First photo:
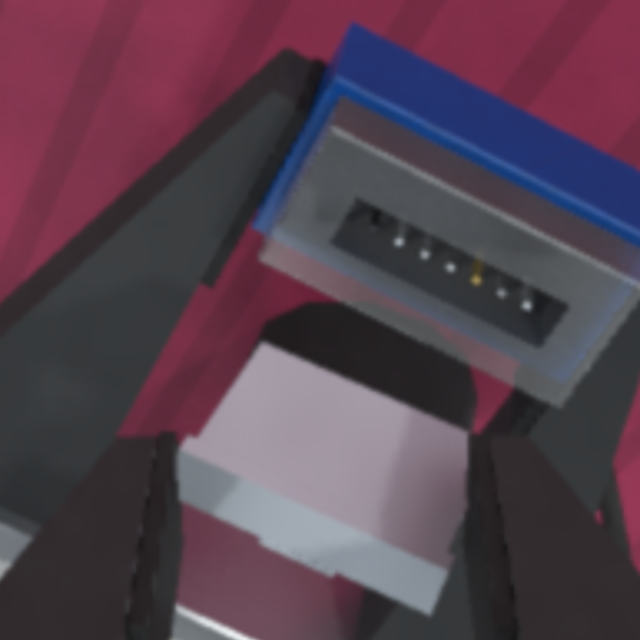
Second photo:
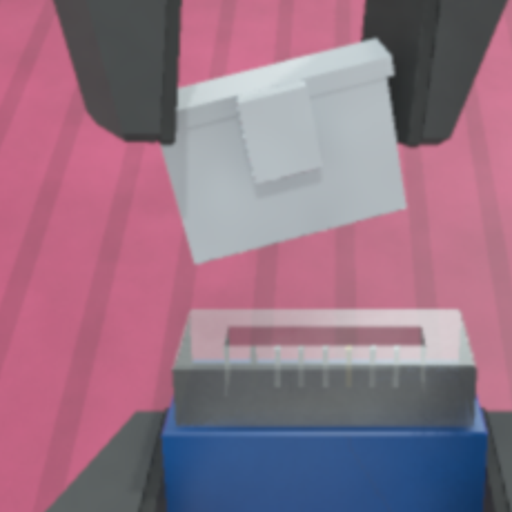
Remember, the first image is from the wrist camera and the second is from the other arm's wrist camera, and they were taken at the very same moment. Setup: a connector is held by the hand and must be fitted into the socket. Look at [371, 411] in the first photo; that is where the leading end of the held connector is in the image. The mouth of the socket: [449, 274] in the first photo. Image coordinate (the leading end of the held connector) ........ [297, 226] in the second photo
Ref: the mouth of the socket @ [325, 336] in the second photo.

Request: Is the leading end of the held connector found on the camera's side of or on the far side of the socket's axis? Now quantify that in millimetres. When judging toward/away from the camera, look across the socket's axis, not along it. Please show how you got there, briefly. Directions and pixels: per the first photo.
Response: The first photo: leading end at [371, 411], socket at [449, 274]
The second photo: leading end at [297, 226], socket at [325, 336]
Let g be the gap along the axis, d the offset away from the first photo's camera, and s the offset to the right in the first photo
s ≈ -5.7 mm
In the first photo it looks 13.8 mm out along the axis: 0.5 g + 0.87 d + 0.03 s = 13.8
In the second photo it looks 12.2 mm out along the axis: 0.91 g - 0.39 d + 0.15 s = 12.2
Solving: g = 17.0 mm, d = 6.3 mm
Answer: Far side, 6.3 mm
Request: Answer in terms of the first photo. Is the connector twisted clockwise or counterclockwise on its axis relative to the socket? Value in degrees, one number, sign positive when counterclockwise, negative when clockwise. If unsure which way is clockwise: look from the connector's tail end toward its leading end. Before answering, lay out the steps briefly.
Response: Across its leading end, its midline runs from [257, 361] to [487, 462]
Matched to the socket, that would run from [265, 343] to [477, 478]
So it's rolled about 12° counterclockwise
Answer: 12
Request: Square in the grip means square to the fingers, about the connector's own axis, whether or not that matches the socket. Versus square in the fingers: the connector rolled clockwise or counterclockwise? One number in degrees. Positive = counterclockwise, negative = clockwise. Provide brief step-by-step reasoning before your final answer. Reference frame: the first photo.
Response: Across its leading end, its midline runs from [257, 361] to [487, 462]
Square in the fingers, that would run from [255, 383] to [492, 440]
So it's rolled about 14° clockwise
Answer: -14
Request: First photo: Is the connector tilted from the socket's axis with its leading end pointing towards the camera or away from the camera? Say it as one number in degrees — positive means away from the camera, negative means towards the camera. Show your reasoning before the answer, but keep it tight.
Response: Leading end at [371, 411]
10 mm back along its center line: [334, 477]
If it were straight, that would be at [360, 474]
The difference has a component of 8.7 px away from the camera
At about 8.83 px/mm, that's 8.7 / 8.83 = 1.0 mm
Its tail end leans asin(1.0 / 10) = 6° that way, so its leading end points towards the camera
Answer: -6
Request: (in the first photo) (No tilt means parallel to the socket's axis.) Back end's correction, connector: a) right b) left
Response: a
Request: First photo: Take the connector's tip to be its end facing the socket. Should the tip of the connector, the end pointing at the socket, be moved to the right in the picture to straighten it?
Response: No
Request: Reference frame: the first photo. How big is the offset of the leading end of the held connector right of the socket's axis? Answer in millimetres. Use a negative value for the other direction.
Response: -5.7
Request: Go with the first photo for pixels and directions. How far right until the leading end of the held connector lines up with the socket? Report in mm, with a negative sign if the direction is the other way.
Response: 5.7
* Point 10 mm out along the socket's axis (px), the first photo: [443, 325]
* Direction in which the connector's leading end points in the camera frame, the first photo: [0.37, -0.54, 0.76]
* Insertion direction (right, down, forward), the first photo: [0.14, -0.50, 0.86]
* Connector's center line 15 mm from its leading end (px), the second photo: [269, 101]
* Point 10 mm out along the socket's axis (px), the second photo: [324, 260]
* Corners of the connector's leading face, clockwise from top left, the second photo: [189, 243], [393, 189], [406, 209], [195, 266]
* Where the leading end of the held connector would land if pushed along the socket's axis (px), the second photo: [299, 363]
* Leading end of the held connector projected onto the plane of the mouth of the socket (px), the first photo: [387, 318]
